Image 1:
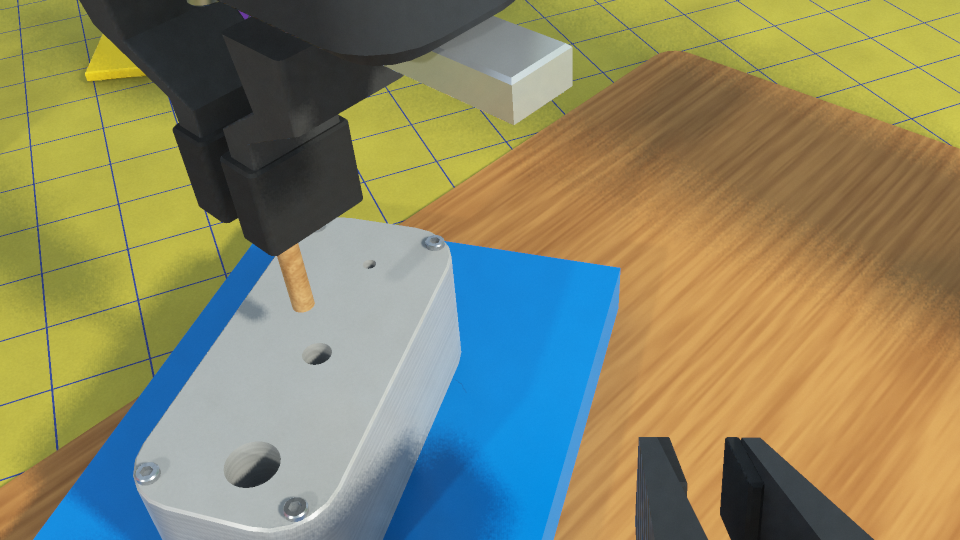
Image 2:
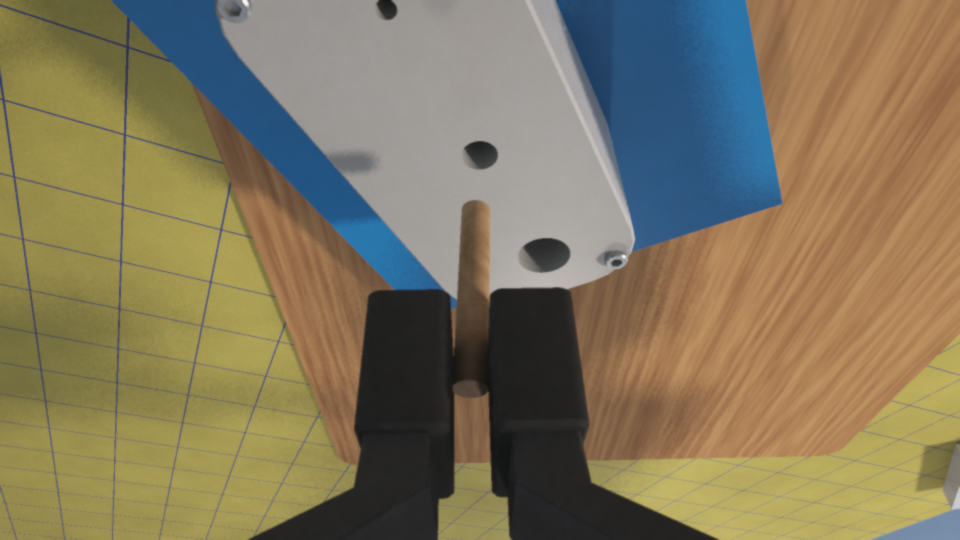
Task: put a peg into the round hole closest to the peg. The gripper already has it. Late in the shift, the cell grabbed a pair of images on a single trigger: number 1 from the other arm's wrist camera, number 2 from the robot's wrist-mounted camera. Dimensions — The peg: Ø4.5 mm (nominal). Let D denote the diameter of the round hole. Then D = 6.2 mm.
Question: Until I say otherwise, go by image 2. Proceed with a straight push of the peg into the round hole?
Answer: No. Swing the peg's back end 2° to the right, pivoting on its tip. Shift the peg 0.9 mm to the right. Then guide it straight in.
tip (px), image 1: [303, 304]
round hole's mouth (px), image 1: [317, 353]
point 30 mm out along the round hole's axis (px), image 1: [288, 242]
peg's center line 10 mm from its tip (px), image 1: [292, 266]
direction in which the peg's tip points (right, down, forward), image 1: [0.09, 0.76, 0.64]
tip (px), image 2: [476, 210]
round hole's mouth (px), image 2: [479, 155]
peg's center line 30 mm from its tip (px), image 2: [470, 382]
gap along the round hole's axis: 13.2 mm
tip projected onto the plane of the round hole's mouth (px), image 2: [474, 154]
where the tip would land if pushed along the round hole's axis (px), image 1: [315, 351]
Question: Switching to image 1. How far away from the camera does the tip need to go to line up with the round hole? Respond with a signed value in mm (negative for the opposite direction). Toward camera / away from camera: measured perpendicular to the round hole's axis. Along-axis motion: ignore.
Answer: -0.9
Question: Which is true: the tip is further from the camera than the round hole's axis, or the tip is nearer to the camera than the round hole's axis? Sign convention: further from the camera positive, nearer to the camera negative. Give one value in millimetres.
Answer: 0.9
